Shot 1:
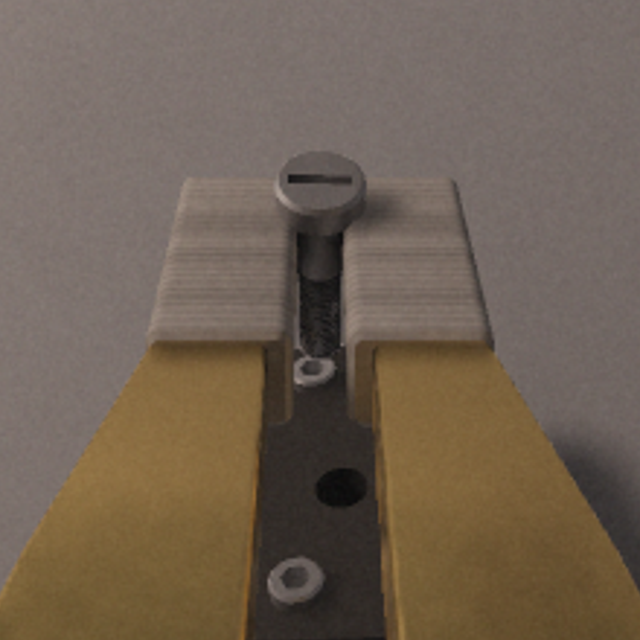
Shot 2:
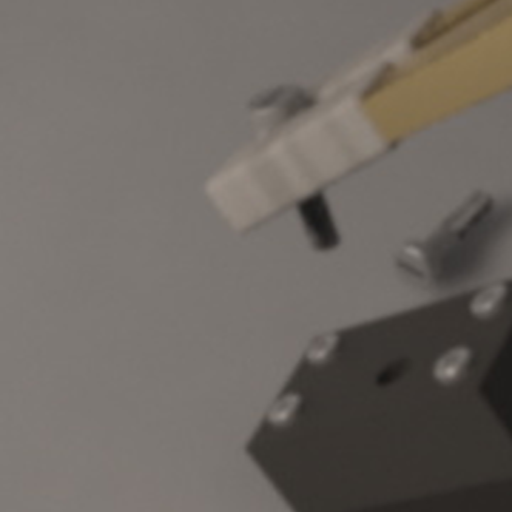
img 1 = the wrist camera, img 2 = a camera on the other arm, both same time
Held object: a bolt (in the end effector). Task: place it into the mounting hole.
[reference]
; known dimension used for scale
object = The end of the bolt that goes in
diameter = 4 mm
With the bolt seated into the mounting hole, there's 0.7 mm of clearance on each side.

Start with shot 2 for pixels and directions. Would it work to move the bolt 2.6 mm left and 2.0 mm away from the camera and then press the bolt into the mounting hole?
Not yet. Tilt the bolt's back end 14 degrees left and 4 degrees away from the camera, pivoting on its leading end. Then make that move, and slide it straight in.
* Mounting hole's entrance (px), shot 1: (341, 487)
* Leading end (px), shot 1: (319, 343)
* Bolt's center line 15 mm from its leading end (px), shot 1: (319, 229)
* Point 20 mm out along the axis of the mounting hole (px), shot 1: (319, 326)
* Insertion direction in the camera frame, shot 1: [0.11, 0.90, 0.41]
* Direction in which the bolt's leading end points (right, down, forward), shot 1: [0.00, 0.79, 0.61]
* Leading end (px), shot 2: (326, 245)
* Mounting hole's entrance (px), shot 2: (393, 371)
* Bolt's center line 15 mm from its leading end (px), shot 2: (288, 140)
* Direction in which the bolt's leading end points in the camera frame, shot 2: [0.37, 0.81, 0.46]
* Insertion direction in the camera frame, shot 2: [0.59, 0.72, 0.38]
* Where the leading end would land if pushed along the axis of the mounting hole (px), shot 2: (412, 365)
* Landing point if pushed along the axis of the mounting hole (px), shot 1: (343, 511)
